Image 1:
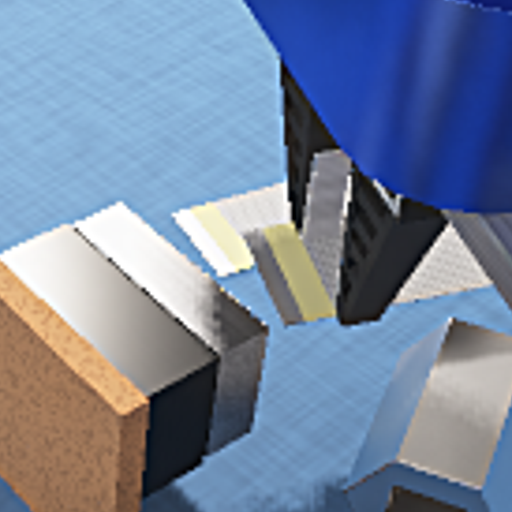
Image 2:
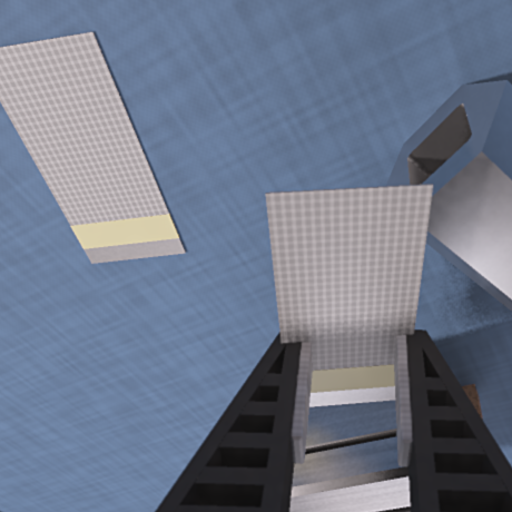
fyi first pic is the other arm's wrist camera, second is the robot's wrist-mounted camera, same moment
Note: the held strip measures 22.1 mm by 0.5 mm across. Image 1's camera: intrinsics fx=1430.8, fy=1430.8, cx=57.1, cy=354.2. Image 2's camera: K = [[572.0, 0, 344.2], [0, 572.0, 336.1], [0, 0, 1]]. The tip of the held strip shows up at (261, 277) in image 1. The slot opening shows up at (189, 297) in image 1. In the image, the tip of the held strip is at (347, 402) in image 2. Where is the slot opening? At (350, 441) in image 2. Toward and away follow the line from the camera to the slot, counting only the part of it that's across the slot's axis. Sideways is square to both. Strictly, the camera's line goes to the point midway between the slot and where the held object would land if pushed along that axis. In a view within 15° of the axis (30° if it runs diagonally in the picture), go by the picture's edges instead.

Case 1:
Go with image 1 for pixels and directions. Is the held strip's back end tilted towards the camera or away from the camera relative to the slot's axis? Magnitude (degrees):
14° towards
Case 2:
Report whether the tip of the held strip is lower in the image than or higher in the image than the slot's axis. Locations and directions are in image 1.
Lower
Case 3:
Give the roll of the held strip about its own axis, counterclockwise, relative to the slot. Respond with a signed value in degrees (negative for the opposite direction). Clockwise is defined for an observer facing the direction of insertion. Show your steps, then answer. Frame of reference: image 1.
Across its tip, its midline runs from (241, 234) to (282, 323)
Matched to the slot, that would run from (241, 239) to (283, 318)
So it's rolled about 8° counterclockwise
So: 8
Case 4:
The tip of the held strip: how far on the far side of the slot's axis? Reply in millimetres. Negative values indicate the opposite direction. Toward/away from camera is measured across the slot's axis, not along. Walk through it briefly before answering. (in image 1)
Image 1: tip at (261, 277), slot at (189, 297)
Image 2: tip at (347, 402), slot at (350, 441)
Let g be the gap along the axis, d the offset away from image 1's camera, and s the offset downward in image 1
s ≈ 2.8 mm
In image 1 it looks 12.9 mm out along the axis: 0.86 g - 0.51 d = 12.9
In image 2 it looks 6.4 mm out along the axis: 0.65 g + 0.75 d + 0.13 s = 6.4
Solving: g = 13.1 mm, d = -3.3 mm
So: -3.3
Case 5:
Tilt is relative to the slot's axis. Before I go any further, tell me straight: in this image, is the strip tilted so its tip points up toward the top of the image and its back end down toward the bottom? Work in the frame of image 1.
Yes
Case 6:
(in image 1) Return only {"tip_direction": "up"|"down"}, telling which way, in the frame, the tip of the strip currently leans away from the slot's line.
{"tip_direction": "up"}
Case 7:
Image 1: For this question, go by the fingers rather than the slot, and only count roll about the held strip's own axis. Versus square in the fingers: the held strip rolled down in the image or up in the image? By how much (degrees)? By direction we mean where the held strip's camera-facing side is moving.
8° down
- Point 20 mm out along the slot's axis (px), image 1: (274, 254)
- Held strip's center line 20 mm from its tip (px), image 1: (366, 258)
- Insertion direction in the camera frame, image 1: [-0.81, 0.41, -0.42]
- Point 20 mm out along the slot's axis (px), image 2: (312, 380)
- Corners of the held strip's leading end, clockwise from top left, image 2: (290, 406), (402, 397), (403, 399), (290, 408)
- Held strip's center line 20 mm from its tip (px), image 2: (348, 326)
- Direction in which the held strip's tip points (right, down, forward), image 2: [-0.01, 0.71, 0.71]
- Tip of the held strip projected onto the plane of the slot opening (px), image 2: (370, 441)
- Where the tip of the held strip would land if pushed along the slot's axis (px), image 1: (205, 307)
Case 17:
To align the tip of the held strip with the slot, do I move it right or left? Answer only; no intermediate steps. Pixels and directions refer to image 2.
Left
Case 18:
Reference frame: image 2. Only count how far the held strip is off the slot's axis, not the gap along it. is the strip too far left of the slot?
no
